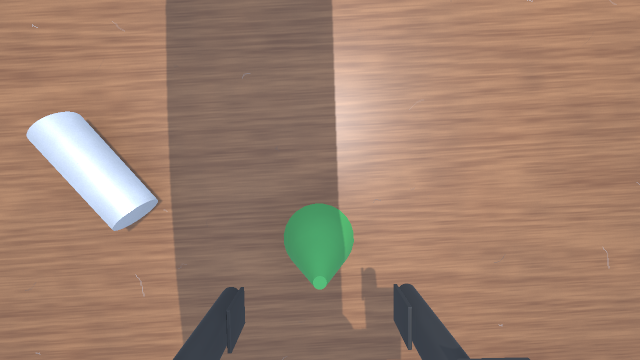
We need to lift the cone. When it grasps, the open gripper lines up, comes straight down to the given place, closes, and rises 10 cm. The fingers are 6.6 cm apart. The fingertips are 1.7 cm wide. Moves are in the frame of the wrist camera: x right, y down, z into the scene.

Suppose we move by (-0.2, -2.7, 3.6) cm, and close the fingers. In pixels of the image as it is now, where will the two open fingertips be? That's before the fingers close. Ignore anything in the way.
(258, 229) and (373, 227)

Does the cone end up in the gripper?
No

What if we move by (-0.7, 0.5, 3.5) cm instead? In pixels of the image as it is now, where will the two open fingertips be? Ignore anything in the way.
(249, 286) and (365, 284)

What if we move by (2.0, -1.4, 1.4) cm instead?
(293, 263) and (426, 261)
